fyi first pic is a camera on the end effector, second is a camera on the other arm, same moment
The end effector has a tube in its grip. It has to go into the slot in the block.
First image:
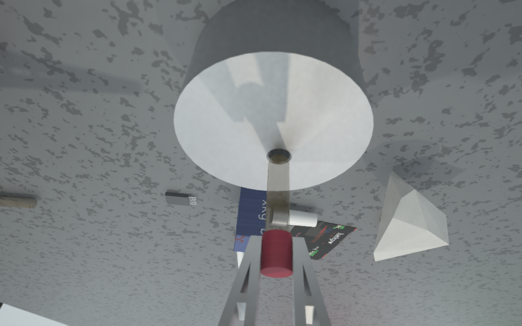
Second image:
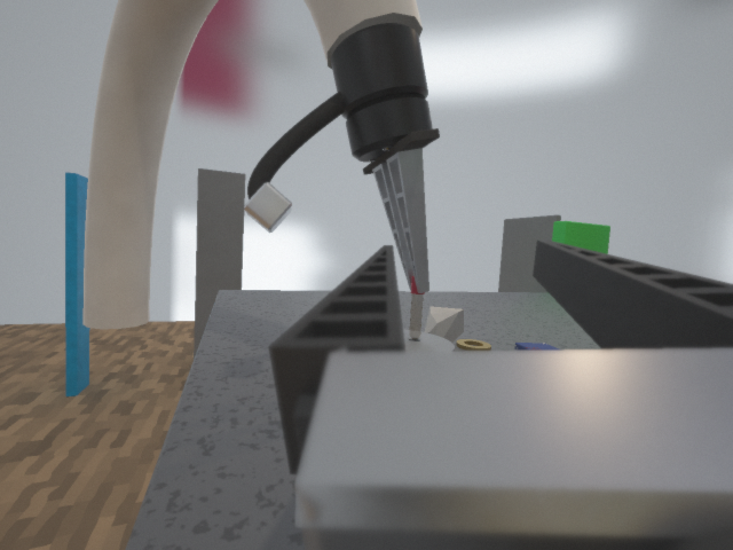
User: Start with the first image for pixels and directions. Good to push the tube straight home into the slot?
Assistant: Yes. It's lined up and straight, so push it straight in.
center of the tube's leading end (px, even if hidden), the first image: [278, 156]
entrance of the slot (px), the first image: [279, 156]
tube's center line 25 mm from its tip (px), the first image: [277, 204]
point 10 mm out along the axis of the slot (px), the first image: [278, 174]
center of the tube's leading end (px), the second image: [414, 339]
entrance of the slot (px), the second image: [414, 339]
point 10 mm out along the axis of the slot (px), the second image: [415, 327]
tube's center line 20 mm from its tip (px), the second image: [416, 315]
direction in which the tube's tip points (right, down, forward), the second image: [-0.06, 1.00, 0.07]
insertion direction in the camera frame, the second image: [-0.06, 1.00, 0.07]
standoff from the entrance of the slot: 0 mm
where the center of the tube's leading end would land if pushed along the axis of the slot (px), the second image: [414, 339]
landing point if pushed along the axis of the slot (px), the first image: [278, 156]
